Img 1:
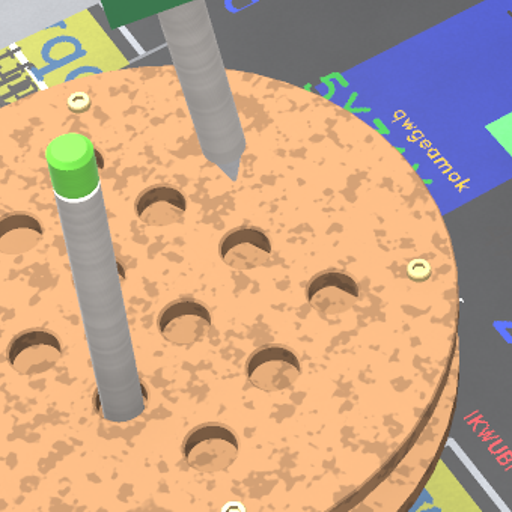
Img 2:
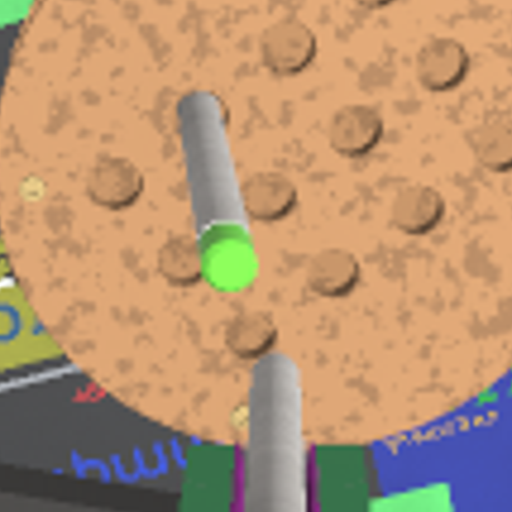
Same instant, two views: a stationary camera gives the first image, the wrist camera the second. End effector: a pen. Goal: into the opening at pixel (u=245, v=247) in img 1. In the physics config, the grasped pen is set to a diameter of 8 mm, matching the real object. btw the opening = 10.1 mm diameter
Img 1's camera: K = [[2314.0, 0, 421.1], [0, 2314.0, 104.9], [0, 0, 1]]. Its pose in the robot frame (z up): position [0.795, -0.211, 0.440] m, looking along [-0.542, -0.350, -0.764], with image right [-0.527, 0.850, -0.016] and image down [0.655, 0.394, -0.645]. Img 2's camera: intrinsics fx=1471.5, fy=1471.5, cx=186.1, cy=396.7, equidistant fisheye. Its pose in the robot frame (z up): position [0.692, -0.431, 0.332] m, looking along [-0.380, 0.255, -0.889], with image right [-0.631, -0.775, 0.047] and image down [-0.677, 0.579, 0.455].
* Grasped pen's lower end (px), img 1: x=234, y=179
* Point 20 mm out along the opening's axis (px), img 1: x=238, y=186
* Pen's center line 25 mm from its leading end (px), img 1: x=211, y=107
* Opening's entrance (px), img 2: x=332, y=275
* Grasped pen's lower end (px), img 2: x=275, y=352
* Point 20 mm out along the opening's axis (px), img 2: x=347, y=316
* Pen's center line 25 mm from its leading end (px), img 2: x=275, y=404
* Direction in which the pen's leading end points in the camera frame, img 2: [0.06, -0.35, 0.93]
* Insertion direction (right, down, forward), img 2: [-0.05, -0.45, 0.89]
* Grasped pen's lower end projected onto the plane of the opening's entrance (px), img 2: x=252, y=260
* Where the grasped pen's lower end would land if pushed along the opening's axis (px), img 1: x=251, y=313

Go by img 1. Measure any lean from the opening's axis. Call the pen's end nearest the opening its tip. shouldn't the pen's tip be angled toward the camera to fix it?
yes

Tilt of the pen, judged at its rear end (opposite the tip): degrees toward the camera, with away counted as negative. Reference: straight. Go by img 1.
7°

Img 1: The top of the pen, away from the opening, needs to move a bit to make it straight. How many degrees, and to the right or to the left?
5° to the right

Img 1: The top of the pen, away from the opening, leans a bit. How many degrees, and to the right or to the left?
5° to the left

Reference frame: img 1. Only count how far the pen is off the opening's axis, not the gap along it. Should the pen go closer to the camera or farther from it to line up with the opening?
Farther

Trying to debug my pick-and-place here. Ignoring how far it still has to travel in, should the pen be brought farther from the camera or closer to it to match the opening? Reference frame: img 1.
Farther

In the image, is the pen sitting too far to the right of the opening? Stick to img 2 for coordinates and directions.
No

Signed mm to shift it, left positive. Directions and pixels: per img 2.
-14.3 mm
